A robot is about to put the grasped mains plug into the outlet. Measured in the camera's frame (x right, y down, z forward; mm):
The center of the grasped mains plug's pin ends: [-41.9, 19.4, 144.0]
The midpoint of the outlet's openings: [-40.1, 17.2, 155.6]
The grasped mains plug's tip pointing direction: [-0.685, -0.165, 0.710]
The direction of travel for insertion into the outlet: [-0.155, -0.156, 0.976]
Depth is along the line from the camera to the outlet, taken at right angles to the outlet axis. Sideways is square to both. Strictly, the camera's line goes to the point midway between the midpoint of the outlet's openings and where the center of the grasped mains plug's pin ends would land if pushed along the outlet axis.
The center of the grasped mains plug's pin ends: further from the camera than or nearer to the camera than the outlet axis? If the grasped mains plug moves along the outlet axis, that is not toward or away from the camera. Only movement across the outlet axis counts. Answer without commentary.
Further
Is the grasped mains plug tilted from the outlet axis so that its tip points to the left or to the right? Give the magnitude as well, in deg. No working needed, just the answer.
Left, 33°
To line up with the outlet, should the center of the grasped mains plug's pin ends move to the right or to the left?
Right
